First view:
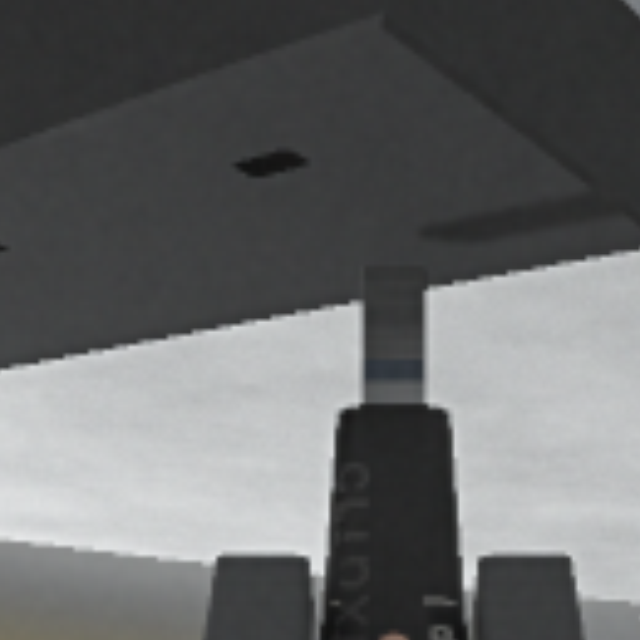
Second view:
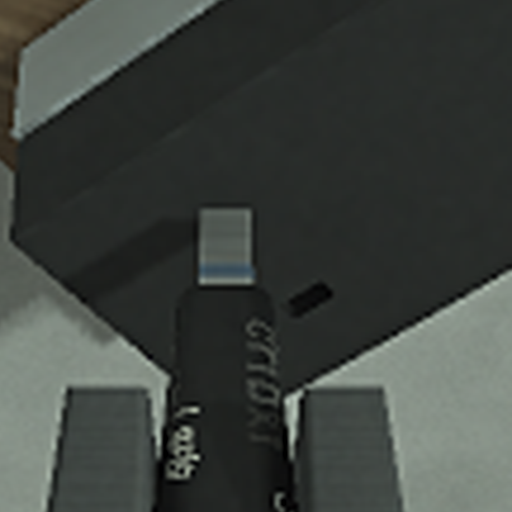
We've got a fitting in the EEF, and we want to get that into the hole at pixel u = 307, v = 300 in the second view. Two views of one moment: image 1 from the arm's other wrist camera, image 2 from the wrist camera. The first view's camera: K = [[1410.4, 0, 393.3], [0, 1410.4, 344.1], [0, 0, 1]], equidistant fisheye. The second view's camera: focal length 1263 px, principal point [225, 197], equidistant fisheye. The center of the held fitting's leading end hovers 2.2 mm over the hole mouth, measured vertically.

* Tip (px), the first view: [393, 272]
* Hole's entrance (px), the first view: [271, 164]
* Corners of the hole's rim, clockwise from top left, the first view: [229, 164], [287, 148], [313, 163], [255, 179]
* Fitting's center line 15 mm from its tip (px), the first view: [393, 456]
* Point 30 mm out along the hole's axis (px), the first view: [223, 590]
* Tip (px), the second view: [225, 217]
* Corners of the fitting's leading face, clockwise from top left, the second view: [199, 208], [251, 208], [250, 225], [199, 225]
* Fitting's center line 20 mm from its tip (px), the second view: [225, 374]
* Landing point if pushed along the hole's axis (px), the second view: [223, 202]
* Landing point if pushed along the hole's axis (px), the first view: [395, 246]

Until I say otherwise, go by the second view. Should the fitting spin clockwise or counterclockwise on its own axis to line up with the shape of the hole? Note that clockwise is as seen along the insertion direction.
Counterclockwise

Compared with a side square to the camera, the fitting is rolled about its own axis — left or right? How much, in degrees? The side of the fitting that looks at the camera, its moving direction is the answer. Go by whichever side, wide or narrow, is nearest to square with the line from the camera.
Unclear from this view: probably between 24° left and 9° right. A closer look or another angle would help.

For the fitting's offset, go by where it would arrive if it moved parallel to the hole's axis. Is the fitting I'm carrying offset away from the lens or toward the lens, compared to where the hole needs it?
It's offset toward the lens.

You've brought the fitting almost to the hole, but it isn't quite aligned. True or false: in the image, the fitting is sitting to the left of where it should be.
True

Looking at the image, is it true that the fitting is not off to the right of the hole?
Yes

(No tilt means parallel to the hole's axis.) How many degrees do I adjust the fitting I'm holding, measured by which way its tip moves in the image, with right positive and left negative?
-5°

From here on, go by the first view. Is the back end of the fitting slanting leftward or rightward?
It slants rightward.

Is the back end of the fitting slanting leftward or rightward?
It slants rightward.
